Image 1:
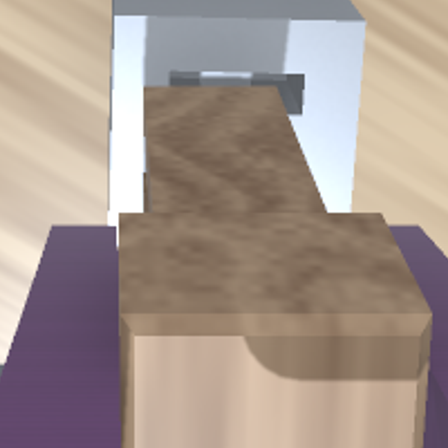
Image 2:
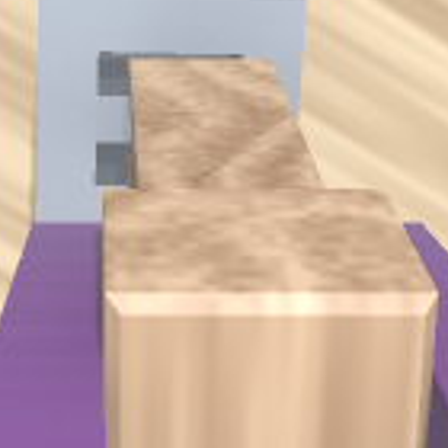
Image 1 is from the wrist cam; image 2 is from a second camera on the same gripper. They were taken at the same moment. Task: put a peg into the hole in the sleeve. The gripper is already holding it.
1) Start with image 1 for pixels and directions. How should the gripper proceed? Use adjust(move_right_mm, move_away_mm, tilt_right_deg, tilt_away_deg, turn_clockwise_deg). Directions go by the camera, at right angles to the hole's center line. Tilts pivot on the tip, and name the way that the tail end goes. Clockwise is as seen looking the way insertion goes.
adjust(3.2, 0.3, 0, 0, 1)
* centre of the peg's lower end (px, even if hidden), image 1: (207, 145)
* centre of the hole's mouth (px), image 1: (233, 135)
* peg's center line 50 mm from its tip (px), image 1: (264, 420)
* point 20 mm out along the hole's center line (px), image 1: (255, 214)
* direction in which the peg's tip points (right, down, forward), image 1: [0.00, -0.23, 0.97]
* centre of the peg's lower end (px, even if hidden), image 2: (198, 123)
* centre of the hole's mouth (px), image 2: (167, 120)
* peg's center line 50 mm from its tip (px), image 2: (259, 408)
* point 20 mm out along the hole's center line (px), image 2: (180, 203)
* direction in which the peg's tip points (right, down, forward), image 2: [0.00, -0.23, 0.97]
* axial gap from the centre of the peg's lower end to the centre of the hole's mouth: 1.8 mm
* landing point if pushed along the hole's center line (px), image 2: (196, 117)
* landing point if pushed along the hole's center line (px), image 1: (206, 139)
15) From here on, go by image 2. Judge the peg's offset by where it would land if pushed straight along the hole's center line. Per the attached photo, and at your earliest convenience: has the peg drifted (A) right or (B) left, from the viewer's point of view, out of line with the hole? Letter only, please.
A
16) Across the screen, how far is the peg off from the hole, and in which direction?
3.2 mm to the right
